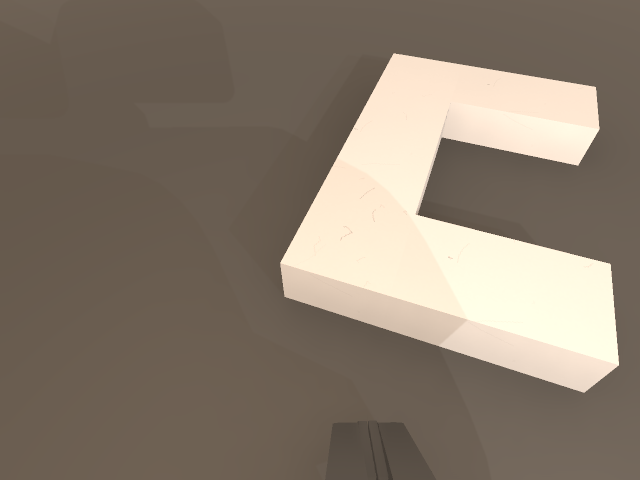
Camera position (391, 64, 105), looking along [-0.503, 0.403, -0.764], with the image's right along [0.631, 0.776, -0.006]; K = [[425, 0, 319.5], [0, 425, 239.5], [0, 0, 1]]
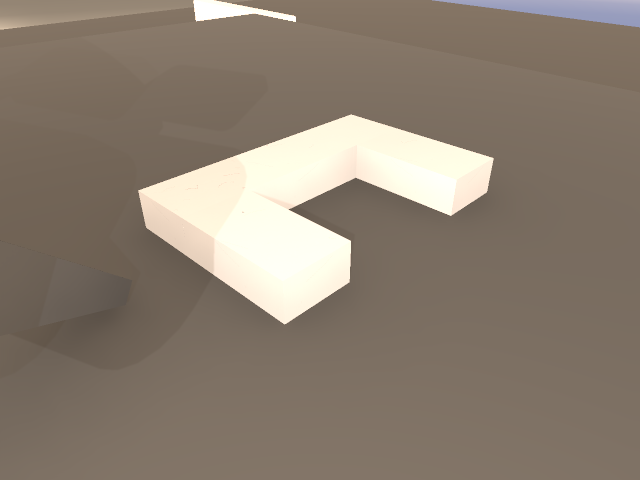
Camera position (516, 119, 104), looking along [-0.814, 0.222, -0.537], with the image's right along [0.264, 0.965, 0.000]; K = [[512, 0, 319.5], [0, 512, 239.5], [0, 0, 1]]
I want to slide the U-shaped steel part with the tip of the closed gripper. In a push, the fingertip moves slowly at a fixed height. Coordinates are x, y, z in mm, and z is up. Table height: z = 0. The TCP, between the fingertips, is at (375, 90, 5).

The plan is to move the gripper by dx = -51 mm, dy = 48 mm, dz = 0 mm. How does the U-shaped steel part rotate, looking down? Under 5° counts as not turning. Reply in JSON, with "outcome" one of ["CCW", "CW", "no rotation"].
{"outcome": "CW"}
